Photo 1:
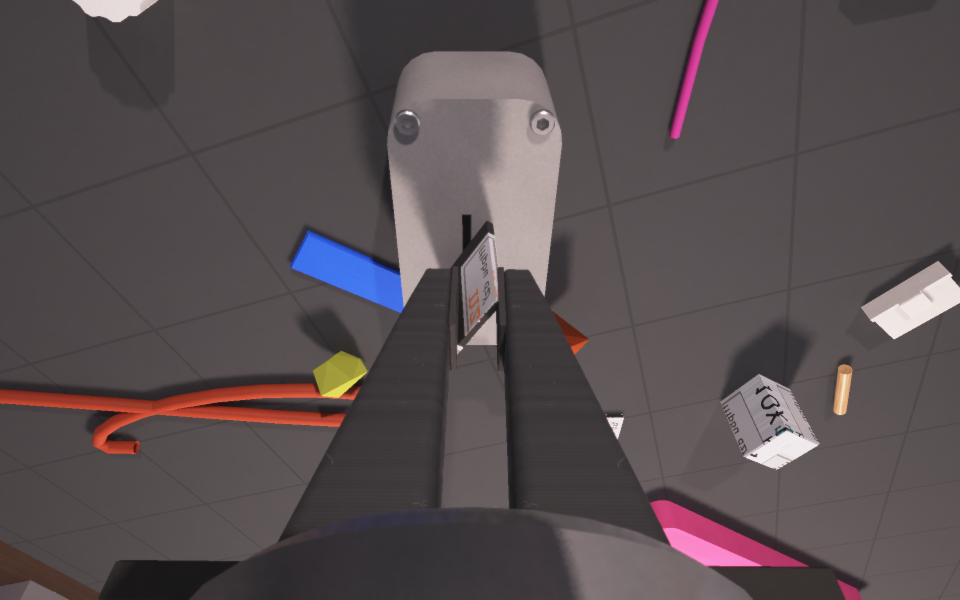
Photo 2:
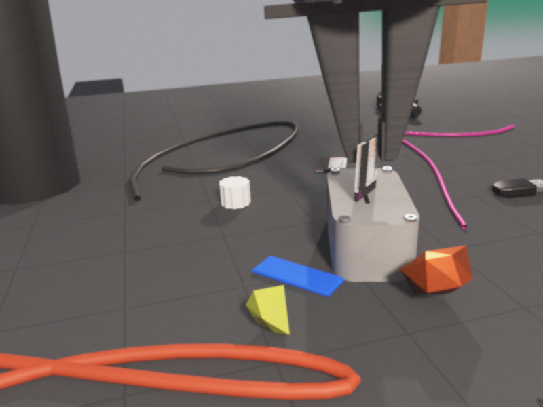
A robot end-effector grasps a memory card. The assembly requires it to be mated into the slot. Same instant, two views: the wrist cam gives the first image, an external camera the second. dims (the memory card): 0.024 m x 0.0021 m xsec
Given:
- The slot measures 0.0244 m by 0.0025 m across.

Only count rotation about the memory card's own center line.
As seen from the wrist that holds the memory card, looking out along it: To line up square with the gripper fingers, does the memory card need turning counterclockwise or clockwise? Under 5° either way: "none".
counterclockwise
